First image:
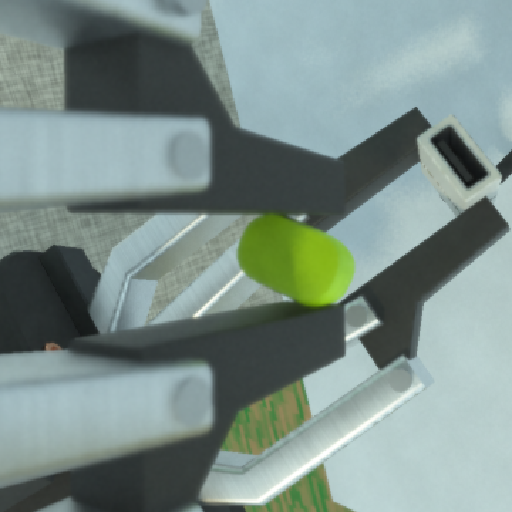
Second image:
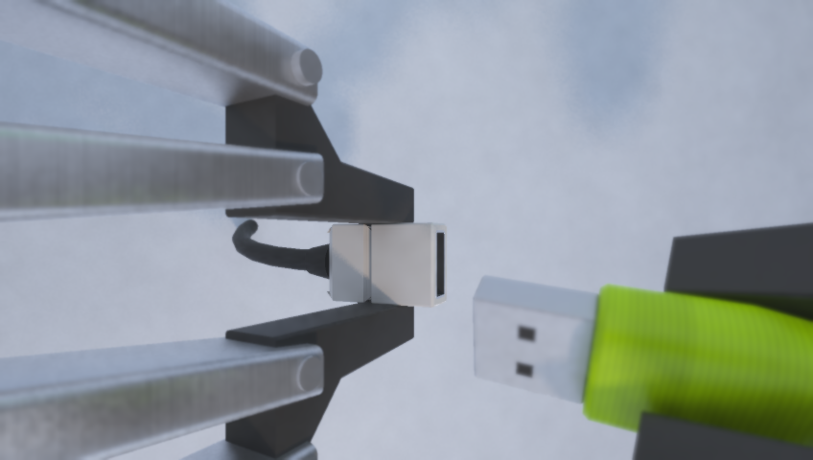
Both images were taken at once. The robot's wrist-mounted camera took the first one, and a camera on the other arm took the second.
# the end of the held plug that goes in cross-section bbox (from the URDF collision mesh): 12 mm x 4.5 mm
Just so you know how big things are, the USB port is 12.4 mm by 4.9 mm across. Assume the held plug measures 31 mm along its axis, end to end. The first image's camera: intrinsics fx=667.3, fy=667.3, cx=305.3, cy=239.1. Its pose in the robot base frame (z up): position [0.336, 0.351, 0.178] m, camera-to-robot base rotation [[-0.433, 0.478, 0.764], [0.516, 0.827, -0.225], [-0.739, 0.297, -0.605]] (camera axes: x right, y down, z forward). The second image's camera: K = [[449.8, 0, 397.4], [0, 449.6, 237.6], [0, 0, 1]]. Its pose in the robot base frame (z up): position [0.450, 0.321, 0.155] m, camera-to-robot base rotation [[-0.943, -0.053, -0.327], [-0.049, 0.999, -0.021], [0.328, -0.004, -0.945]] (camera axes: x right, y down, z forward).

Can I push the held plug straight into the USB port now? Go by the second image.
No. Tilt the held plug's back end 7.3° up in the image, pivoting on its tip. Turn it 30.6° clockwise, as seen from its back end. Shift the held plug 8.8 mm up in the image and 32.3 mm away from the camera. Then guide it straight in.
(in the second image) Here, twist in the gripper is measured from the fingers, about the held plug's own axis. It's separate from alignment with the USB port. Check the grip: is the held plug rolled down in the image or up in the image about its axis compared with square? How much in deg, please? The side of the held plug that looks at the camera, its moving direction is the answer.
up, 24.4°
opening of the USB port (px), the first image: (458, 156)
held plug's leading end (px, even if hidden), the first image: (315, 266)
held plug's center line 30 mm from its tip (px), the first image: (288, 257)
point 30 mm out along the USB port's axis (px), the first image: (461, 96)
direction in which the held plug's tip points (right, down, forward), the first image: [0.13, 0.08, 0.99]
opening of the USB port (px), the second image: (440, 264)
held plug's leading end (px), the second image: (478, 327)
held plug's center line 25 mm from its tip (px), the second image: (742, 382)
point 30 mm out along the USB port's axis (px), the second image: (609, 268)
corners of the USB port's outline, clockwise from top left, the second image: (436, 232), (444, 232), (444, 294), (436, 297)
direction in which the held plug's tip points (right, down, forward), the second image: [-0.91, -0.13, 0.39]
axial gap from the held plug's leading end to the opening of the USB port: 15.7 mm
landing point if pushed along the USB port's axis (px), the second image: (358, 317)
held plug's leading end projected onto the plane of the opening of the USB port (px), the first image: (331, 277)
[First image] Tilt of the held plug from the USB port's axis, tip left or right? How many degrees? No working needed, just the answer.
left, 4.5°
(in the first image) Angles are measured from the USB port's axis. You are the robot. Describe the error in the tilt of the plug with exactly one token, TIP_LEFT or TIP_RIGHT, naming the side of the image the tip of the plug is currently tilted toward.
TIP_LEFT
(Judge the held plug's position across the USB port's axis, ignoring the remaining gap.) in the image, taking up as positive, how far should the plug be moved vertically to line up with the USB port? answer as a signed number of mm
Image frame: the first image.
+22.6 mm
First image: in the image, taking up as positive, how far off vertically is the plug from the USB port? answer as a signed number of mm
-22.6 mm
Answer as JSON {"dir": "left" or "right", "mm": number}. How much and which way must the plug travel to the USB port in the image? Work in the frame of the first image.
{"dir": "right", "mm": 24.8}
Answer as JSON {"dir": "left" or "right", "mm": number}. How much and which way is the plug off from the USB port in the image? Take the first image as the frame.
{"dir": "left", "mm": 24.8}
